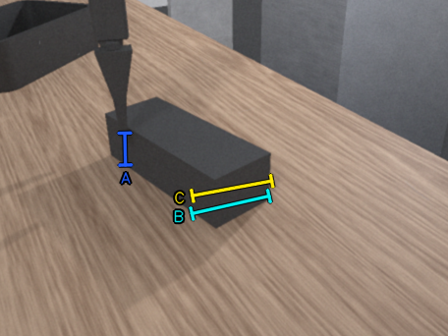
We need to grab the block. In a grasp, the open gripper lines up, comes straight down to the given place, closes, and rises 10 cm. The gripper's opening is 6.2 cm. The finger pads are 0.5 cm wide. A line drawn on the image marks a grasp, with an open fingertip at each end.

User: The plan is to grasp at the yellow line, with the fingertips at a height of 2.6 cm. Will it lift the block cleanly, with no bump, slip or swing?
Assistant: No
